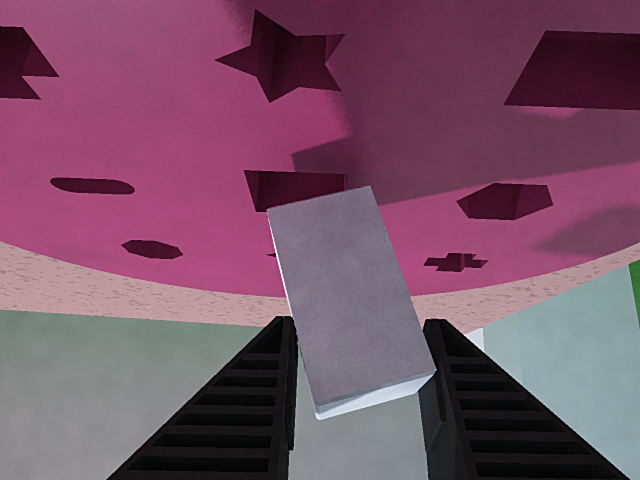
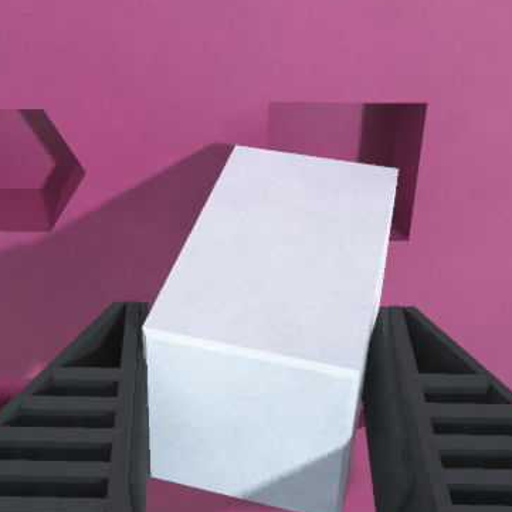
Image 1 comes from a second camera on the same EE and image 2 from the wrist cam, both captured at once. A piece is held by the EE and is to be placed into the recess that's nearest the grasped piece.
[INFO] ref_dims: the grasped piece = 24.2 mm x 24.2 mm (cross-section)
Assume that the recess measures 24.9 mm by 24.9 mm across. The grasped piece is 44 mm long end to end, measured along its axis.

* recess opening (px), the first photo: (297, 194)
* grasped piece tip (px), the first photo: (318, 220)
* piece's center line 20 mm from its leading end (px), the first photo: (340, 294)
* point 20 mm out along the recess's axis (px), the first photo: (292, 267)
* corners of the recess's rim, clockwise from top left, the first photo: (243, 169), (347, 174), (343, 215), (255, 211)
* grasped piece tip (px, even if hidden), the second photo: (310, 222)
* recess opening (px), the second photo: (341, 174)
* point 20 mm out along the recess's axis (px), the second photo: (364, 236)
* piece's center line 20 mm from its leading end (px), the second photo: (284, 301)
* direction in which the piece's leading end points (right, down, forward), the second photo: [0.28, -0.49, 0.82]
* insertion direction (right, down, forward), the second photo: [-0.01, -0.43, 0.90]
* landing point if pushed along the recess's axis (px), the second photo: (303, 196)
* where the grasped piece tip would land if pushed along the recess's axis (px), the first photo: (320, 188)
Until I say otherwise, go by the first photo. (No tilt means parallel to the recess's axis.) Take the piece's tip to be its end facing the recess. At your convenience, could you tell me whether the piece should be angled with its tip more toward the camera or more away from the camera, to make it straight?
Toward
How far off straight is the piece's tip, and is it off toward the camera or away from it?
6°, away from the camera
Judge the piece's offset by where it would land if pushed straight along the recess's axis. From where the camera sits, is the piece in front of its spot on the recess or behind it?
in front
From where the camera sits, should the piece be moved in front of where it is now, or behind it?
behind
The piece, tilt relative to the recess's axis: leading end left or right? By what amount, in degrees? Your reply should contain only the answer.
left, 17 deg
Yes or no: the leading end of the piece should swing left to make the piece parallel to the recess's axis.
no
